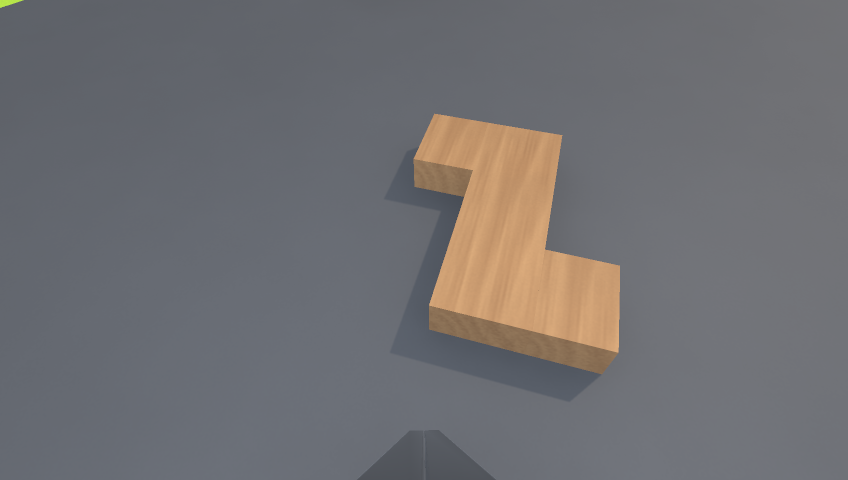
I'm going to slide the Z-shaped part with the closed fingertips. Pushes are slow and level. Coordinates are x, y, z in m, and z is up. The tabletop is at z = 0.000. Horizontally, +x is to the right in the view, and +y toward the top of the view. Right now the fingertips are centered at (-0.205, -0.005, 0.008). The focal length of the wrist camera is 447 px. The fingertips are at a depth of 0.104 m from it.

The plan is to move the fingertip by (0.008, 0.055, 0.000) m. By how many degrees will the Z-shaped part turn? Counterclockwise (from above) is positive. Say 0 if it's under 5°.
-10
